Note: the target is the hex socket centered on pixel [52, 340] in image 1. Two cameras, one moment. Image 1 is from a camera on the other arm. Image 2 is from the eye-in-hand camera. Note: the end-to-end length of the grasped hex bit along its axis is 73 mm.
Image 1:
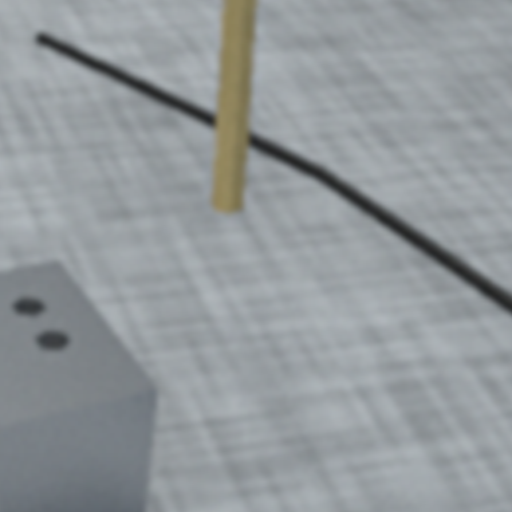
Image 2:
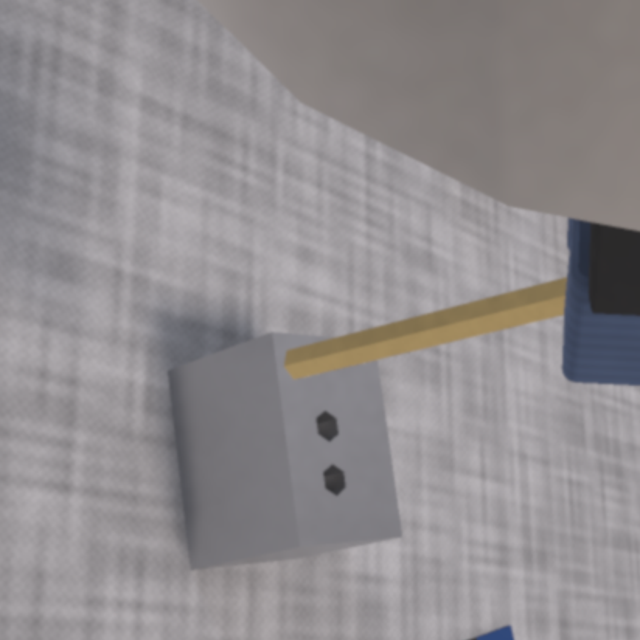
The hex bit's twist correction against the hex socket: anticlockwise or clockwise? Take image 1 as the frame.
The twist correction is anticlockwise.
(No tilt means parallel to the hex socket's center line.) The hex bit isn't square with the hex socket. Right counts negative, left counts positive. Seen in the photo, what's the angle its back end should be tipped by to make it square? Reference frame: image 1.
-2°
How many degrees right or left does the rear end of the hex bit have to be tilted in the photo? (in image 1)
2° right.
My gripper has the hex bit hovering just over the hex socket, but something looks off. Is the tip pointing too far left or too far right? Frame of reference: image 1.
Too far right.
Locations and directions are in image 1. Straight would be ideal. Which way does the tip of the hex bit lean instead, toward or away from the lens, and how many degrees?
Toward the lens, 3°
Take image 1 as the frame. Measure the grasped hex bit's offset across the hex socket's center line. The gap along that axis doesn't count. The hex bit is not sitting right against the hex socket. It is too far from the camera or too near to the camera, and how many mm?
Too far from the camera, by 6.1 mm.
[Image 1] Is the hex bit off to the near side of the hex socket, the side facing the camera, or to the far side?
far
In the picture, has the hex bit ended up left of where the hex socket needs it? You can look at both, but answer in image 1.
No
